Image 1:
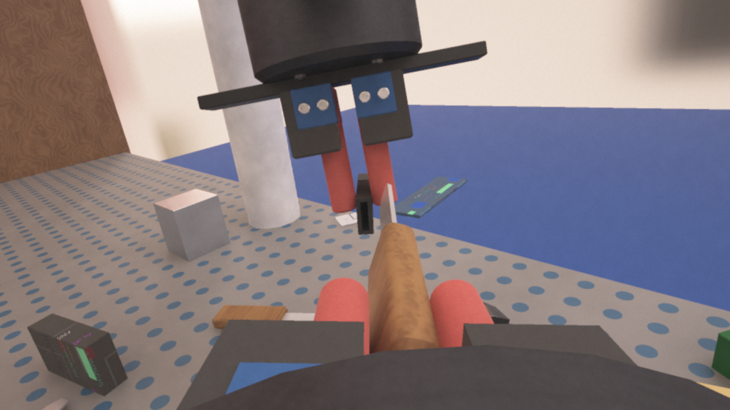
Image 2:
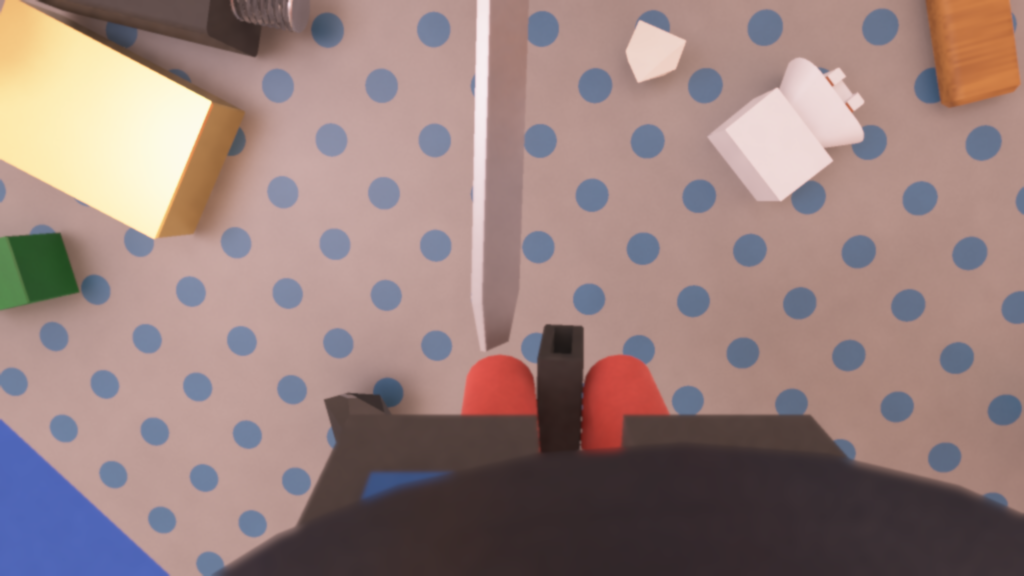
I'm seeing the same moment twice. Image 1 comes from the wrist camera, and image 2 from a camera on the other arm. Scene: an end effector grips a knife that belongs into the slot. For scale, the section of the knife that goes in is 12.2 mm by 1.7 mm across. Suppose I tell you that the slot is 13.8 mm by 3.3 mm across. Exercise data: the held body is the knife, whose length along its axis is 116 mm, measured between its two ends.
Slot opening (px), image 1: (364, 216)
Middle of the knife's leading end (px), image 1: (384, 190)
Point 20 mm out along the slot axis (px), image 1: (364, 231)
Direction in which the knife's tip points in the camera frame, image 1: [0.01, -0.37, 0.93]
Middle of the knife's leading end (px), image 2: (495, 346)
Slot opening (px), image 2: (562, 339)
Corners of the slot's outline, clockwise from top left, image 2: (554, 326), (573, 327), (571, 354), (550, 353)
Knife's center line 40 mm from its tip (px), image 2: (502, 68)
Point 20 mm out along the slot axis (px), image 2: (566, 221)
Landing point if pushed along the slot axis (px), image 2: (495, 362)
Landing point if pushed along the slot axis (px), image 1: (384, 189)
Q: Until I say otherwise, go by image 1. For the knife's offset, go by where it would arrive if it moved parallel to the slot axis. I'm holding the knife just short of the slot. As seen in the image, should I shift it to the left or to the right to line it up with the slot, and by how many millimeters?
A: To the left, 9.6 mm
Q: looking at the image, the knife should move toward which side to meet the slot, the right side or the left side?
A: the left side
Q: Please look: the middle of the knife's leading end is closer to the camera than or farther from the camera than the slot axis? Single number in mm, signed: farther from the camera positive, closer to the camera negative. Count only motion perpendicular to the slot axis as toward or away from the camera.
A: -12.2
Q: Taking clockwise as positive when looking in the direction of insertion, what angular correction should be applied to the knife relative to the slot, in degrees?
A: -20°
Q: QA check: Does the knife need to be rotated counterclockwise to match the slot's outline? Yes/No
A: Yes
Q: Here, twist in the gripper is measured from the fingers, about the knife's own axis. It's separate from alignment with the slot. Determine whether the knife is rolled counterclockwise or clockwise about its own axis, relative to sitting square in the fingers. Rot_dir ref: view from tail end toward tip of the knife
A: Clockwise
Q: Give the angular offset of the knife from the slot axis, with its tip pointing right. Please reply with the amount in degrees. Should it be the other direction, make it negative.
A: 0
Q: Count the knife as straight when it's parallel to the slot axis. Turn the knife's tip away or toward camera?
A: away
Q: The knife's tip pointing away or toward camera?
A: toward
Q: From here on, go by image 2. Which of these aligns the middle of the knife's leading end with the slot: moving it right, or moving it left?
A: Right
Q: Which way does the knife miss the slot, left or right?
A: left
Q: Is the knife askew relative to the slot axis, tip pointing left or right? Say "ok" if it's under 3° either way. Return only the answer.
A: ok
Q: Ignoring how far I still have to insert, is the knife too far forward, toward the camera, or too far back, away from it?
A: It's too far forward.
